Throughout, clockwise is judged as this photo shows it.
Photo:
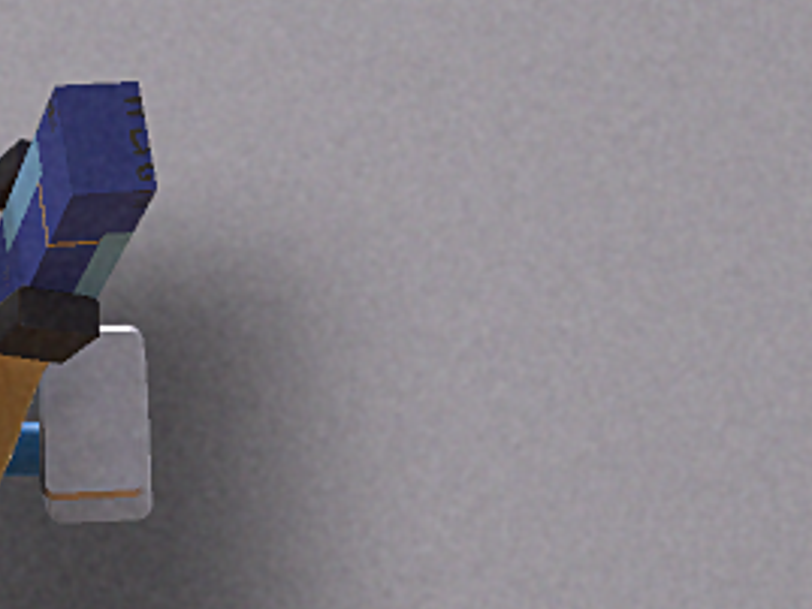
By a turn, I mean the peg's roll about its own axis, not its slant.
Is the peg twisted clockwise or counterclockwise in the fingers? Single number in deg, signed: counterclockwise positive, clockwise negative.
8

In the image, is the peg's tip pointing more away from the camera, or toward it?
Toward

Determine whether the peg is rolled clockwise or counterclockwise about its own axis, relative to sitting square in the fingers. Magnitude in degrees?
Counterclockwise, 8°
